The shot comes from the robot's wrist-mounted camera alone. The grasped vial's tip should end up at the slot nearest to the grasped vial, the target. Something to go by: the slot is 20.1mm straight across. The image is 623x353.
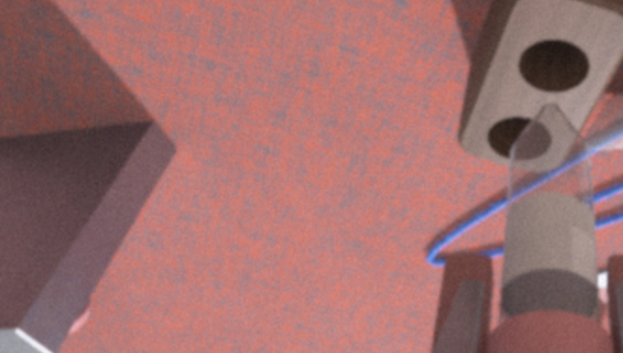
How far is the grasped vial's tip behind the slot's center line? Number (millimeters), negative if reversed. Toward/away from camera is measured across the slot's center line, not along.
-0.7

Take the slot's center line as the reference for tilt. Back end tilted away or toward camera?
toward

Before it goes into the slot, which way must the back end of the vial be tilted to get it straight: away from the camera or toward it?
The back end must be tilted 5° away from the camera.

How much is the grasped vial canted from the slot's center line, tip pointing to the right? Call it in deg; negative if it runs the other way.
-1

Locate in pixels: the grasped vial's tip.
(550, 109)

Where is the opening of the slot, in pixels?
(554, 66)

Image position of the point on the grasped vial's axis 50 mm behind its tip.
(549, 273)

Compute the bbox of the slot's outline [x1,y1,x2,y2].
[518, 39, 589, 92]

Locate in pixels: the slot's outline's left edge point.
(518, 65)

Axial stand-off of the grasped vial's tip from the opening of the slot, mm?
17.5 mm

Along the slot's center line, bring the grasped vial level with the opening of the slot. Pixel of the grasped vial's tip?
(552, 64)

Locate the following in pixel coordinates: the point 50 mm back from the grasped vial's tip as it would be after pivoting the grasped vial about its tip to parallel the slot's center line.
(543, 286)
